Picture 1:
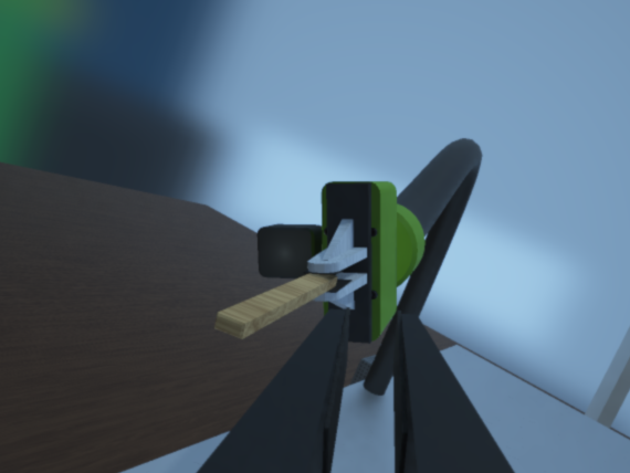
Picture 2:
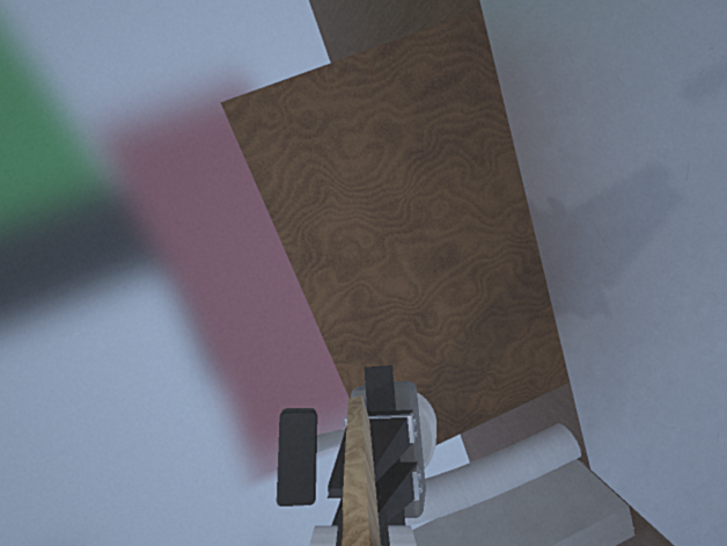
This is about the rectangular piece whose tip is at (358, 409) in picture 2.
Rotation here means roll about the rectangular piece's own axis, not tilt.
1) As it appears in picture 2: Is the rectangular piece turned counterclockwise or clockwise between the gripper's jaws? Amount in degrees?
16° counterclockwise

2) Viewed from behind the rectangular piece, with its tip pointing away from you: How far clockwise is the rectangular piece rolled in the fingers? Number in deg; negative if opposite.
-16

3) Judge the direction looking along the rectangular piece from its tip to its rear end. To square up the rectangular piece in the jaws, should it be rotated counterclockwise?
Yes

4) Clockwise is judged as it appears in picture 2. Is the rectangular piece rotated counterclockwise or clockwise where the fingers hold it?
Counterclockwise
